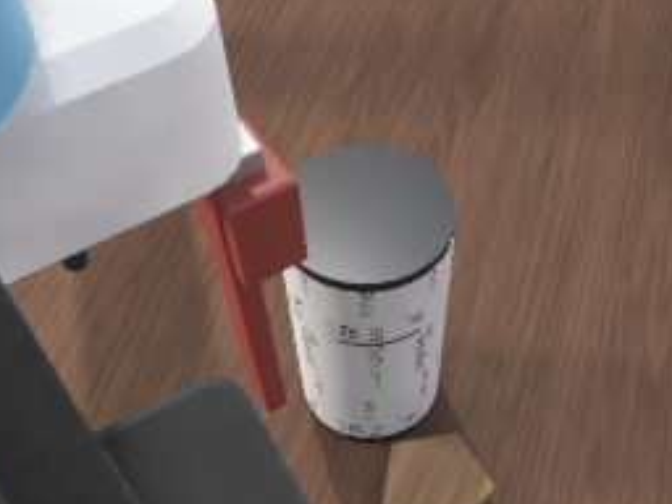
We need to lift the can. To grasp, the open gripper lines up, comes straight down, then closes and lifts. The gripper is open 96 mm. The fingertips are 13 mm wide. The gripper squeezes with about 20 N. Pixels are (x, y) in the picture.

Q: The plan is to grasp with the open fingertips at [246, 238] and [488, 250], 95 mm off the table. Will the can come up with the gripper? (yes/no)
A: yes
